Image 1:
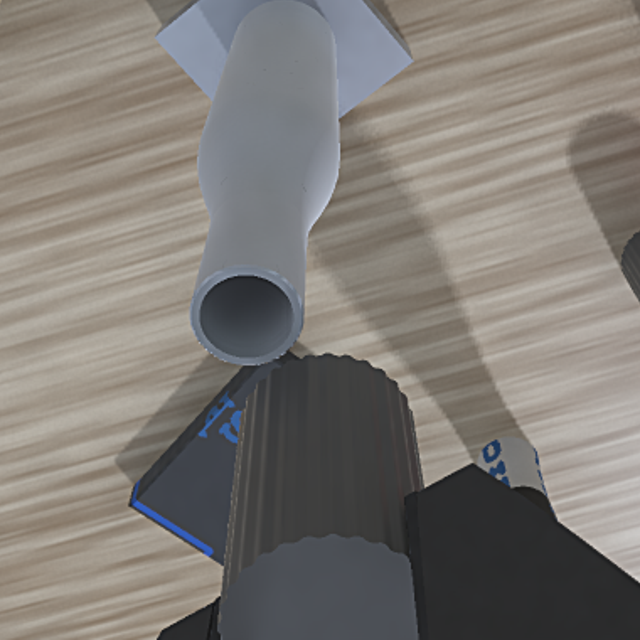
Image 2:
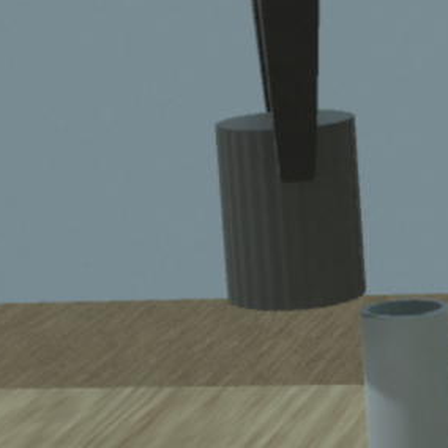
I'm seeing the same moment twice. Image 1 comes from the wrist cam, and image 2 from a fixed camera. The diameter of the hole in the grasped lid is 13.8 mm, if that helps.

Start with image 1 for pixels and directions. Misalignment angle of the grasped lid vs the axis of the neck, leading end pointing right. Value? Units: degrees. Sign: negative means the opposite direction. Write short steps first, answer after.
Leading end at (326, 429)
20 mm back along its center line: (330, 577)
If it were straight, that would be at (327, 578)
The difference has a component of 2.8 px right
At about 10.84 px/mm, that's 2.8 / 10.84 = 0.3 mm
Its back end leans asin(0.3 / 20) = 1° that way, so its leading end points left
Final answer: -1

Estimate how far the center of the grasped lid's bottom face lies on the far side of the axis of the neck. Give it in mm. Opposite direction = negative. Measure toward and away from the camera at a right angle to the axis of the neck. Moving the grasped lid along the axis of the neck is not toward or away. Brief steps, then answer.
Image 1: leading end at (326, 429), neck at (246, 317)
Image 2: leading end at (297, 295), neck at (404, 307)
Let g be the gap along the axis, d the offset away from image 1's camera, and s the offset to the right in image 1
s ≈ 9.8 mm
In image 1 it looks 10.9 mm out along the axis: 0.55 g + 0.83 d - 0.07 s = 10.9
In image 2 it looks 2.7 mm out along the axis: 0.98 g + 0.11 d - 0.17 s = 2.7
Solving: g = 3.1 mm, d = 11.9 mm
Final answer: 11.9

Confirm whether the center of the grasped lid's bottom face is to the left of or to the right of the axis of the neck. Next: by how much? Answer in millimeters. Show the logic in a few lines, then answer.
Leading end at (326, 429), neck at (246, 317)
Gap along the axis ≈ 3.2 mm
Pushed straight on, it lands at (326, 410)
Its miss has a component of 85.8 px right
Scale that way ≈ 8.74 px/mm
Offset = 85.8 / 8.74 = 9.8 mm
Final answer: Right, 9.8 mm
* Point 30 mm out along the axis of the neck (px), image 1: (216, 528)
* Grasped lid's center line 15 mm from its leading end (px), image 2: (289, 191)
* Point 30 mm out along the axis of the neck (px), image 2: (391, 99)
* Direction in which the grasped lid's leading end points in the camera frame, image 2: [0.07, 0.99, 0.11]
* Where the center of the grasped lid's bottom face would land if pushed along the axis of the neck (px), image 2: (298, 317)

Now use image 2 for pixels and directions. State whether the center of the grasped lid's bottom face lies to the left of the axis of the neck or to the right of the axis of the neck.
Left

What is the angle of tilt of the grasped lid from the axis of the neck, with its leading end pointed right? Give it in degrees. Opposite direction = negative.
0
